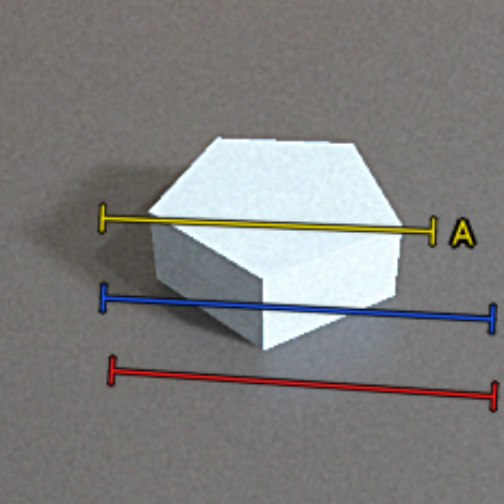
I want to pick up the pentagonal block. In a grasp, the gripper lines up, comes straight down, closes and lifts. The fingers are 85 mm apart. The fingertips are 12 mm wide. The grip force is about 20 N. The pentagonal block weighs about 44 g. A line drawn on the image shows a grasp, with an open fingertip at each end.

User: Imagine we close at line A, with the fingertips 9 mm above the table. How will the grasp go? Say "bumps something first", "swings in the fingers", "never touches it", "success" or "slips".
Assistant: success
